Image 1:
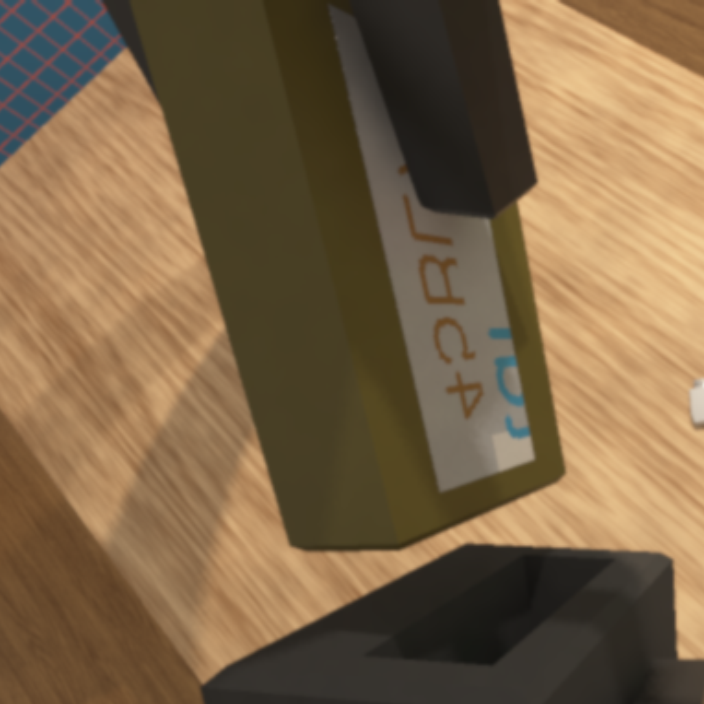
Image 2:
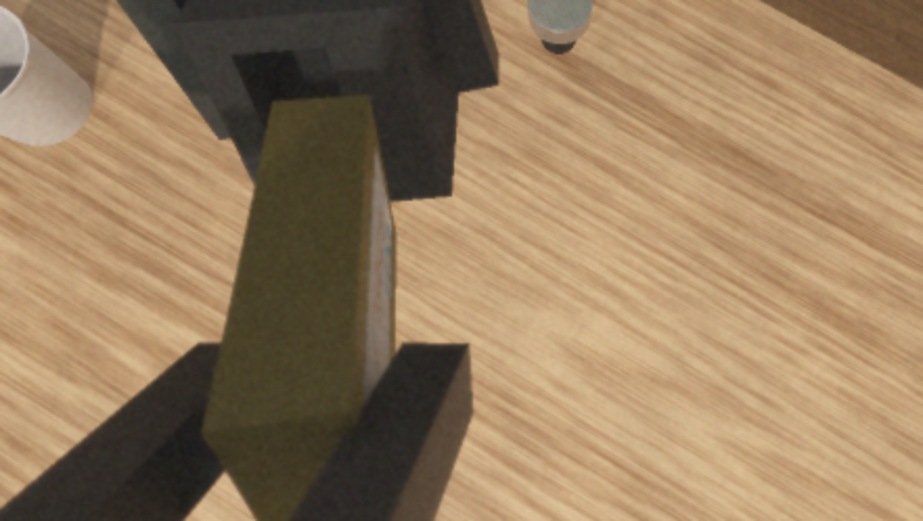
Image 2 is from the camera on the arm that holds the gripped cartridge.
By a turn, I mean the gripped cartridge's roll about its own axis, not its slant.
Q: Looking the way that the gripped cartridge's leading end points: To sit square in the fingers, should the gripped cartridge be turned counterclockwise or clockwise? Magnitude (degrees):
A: counterclockwise, 4.7°
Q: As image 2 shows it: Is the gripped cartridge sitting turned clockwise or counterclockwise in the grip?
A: clockwise
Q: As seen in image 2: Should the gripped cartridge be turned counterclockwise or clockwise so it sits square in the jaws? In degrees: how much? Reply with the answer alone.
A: counterclockwise, 4.7°
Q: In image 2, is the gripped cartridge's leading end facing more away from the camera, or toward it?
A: away
